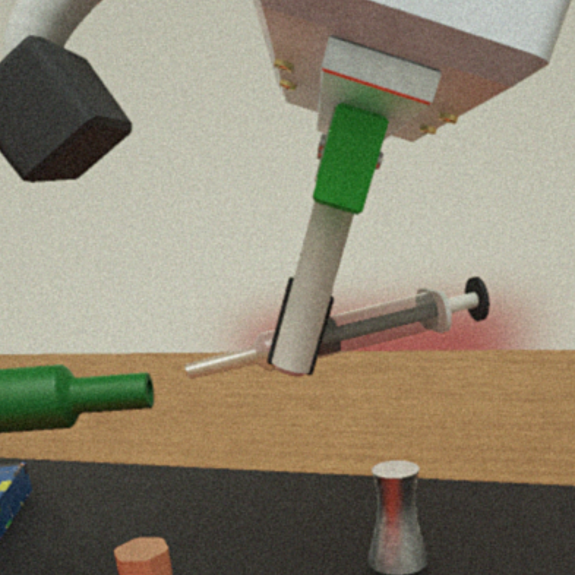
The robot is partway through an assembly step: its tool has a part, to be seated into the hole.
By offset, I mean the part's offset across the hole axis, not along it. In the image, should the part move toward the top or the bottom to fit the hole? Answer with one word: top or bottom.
bottom
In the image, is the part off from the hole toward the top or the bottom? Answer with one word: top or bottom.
top
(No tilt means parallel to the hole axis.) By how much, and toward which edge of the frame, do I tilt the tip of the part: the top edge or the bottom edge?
10° toward the top edge
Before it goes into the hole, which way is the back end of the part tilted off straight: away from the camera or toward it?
The back end is tilted 15° away from the camera.
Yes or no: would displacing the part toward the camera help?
No
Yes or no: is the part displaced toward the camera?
Yes
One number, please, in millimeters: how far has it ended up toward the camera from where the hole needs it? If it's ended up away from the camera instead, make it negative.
+4.2 mm
